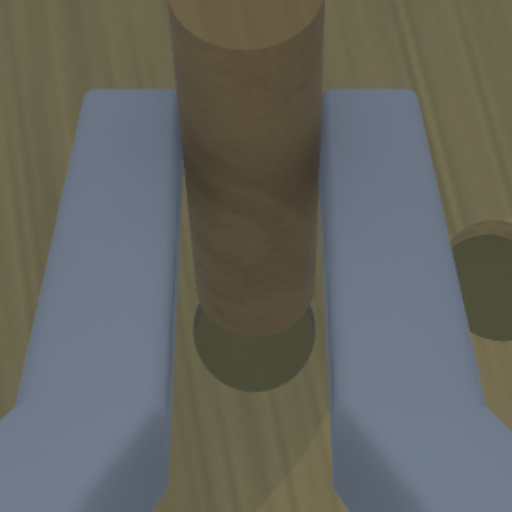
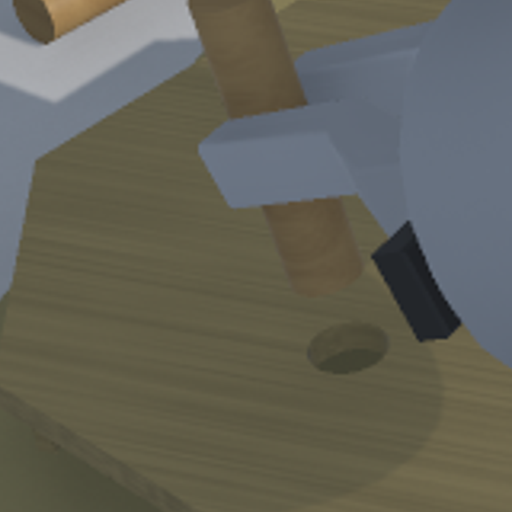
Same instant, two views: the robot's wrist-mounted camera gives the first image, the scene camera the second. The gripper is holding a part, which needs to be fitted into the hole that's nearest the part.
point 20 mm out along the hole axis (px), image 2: [327, 236]
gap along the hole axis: 12.7 mm
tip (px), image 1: [255, 279]
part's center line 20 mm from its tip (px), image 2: [284, 156]
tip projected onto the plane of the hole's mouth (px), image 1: [255, 313]
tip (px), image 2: [327, 274]

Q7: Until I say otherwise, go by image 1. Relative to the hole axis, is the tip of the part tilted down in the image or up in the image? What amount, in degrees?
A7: 10 degrees down

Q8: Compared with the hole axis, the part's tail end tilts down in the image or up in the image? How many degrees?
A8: 10 degrees up
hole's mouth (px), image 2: [348, 347]
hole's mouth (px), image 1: [254, 328]
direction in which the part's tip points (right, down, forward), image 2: [0.26, 0.82, 0.51]

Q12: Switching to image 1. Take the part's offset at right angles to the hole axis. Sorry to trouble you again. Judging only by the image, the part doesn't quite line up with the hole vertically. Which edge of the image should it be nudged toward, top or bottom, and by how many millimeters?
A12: Bottom, 1.4 mm

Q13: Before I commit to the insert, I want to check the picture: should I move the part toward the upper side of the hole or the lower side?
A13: Move it toward the lower side in the picture.
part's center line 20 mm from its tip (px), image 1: [252, 172]
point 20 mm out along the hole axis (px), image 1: [254, 273]
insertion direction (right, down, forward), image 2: [0.12, 0.80, 0.59]
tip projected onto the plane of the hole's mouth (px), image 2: [340, 344]
